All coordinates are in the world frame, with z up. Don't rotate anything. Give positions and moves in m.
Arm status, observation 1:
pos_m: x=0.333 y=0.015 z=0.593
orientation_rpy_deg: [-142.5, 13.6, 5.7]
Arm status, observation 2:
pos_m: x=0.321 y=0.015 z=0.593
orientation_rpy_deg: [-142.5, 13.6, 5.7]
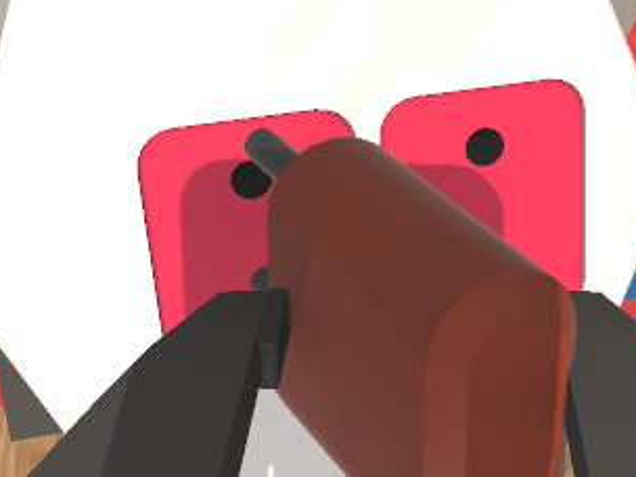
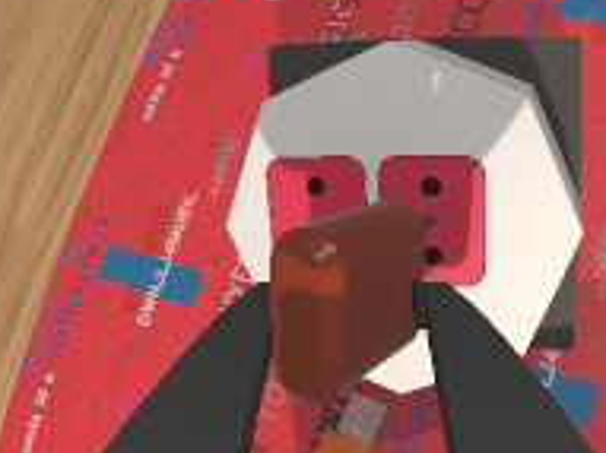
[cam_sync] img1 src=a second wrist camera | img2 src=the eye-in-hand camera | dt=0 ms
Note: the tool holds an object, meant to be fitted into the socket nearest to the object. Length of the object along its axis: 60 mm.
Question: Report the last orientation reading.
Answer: [-142.5, 13.6, 5.7]
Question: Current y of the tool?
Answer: 0.015 m
